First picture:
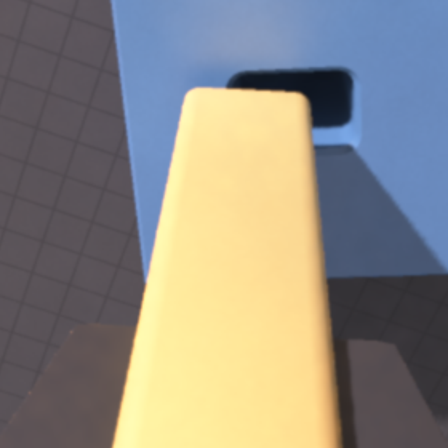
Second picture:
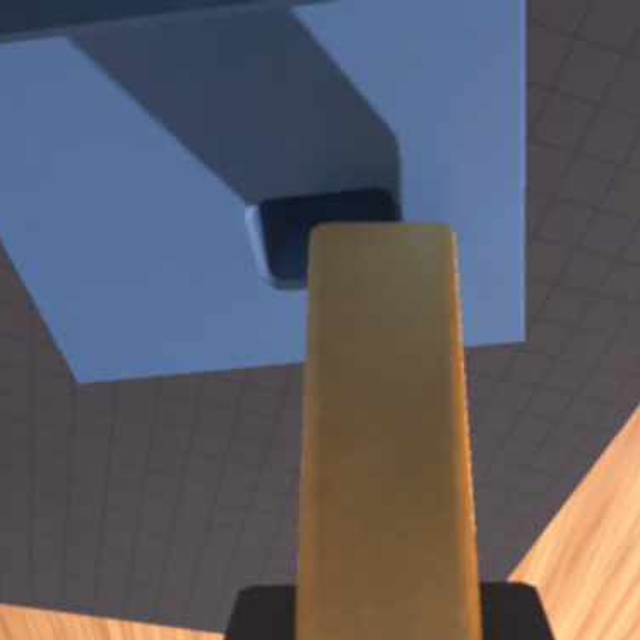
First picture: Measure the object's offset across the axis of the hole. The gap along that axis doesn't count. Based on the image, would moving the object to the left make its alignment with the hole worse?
Yes
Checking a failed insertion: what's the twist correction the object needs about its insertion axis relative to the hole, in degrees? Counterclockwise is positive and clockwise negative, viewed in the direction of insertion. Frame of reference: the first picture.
6°
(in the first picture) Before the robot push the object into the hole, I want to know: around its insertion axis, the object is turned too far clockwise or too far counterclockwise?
Too far clockwise
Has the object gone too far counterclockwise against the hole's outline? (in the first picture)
No
